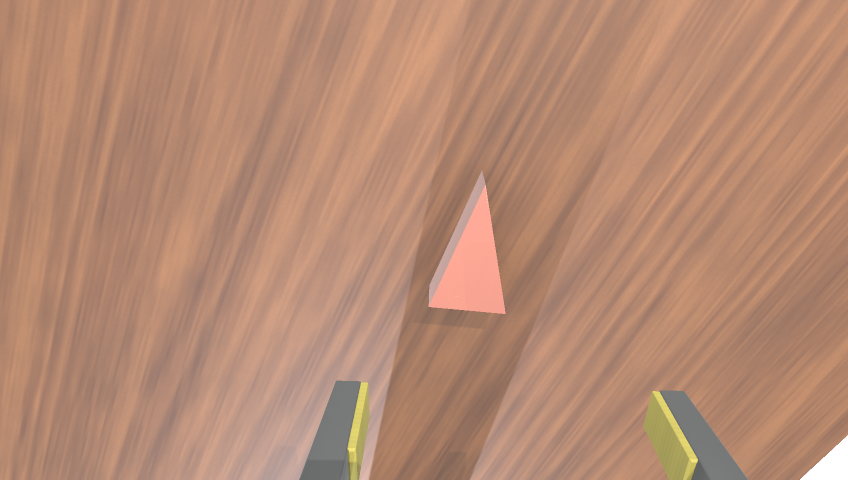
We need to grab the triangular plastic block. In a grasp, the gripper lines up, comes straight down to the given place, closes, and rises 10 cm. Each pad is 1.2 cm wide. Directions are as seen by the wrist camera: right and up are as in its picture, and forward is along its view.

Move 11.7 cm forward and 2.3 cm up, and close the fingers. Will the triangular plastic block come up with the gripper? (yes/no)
yes

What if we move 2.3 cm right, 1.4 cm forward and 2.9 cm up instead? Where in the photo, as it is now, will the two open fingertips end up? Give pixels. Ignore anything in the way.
[453, 282] and [706, 289]

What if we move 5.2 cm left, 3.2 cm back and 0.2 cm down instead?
[89, 458] and [452, 470]
